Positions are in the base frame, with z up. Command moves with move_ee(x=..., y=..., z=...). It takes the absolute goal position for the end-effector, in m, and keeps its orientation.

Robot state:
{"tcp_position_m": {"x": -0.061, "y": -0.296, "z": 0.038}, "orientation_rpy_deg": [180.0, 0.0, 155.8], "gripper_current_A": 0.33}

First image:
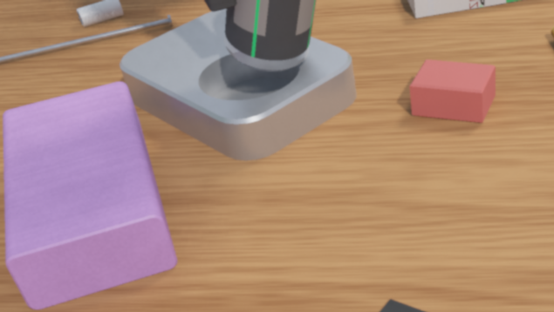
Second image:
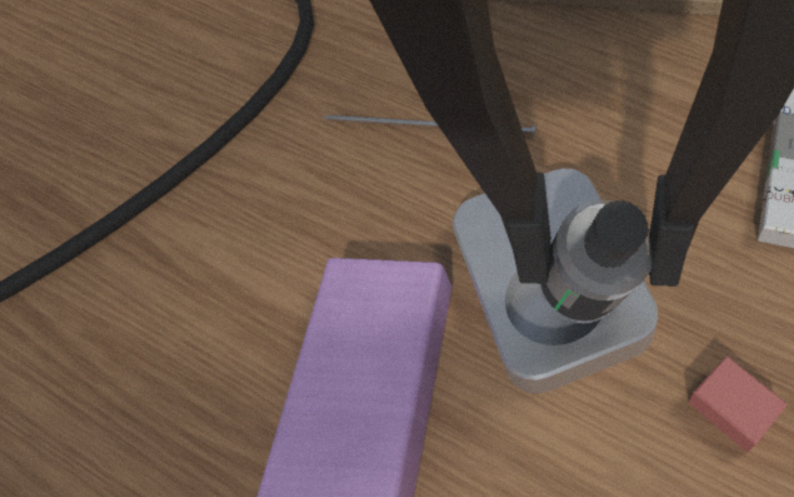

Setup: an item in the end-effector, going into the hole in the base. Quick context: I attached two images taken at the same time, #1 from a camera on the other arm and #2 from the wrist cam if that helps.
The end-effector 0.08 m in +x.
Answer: move_ee(x=0.019, y=-0.296, z=0.038)
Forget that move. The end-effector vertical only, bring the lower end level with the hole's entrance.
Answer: move_ee(x=-0.061, y=-0.296, z=0.034)
